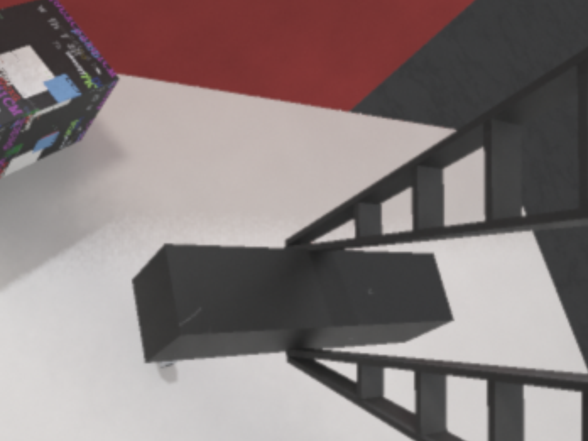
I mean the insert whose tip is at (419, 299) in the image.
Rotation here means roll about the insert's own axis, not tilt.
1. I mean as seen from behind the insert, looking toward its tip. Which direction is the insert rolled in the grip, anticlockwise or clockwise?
Anticlockwise

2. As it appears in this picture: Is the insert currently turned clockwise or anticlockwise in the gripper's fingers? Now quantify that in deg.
Anticlockwise, 21°

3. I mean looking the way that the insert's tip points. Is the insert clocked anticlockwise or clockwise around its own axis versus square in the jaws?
Anticlockwise

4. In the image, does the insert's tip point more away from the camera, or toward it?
Away

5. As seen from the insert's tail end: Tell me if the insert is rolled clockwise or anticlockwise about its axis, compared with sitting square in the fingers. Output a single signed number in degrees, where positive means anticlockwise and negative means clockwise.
+21
